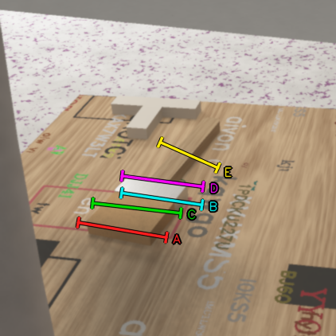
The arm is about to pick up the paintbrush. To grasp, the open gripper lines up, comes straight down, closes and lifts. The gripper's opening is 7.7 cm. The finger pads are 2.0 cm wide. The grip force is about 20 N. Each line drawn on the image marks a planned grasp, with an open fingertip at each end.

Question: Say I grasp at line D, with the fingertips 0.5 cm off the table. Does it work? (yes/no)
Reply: yes
